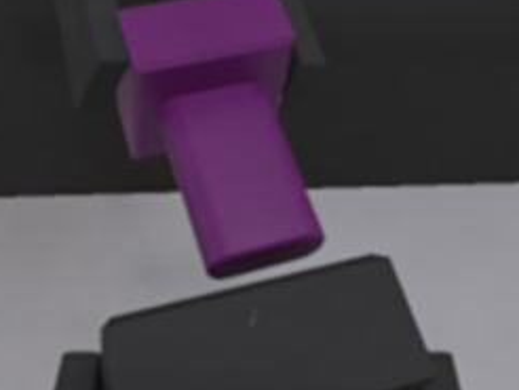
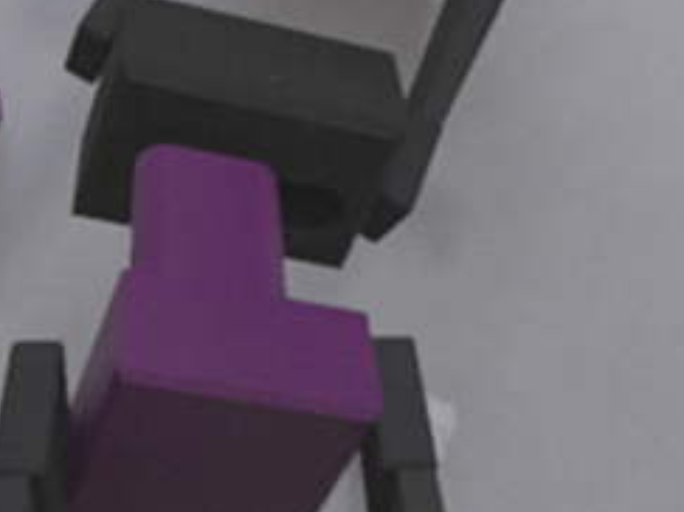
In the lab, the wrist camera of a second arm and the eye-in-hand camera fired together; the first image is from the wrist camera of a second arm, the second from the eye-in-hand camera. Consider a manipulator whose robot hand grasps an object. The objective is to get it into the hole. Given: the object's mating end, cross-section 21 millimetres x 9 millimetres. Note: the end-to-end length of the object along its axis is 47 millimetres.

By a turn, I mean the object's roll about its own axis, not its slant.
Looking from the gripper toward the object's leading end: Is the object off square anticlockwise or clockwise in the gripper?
clockwise
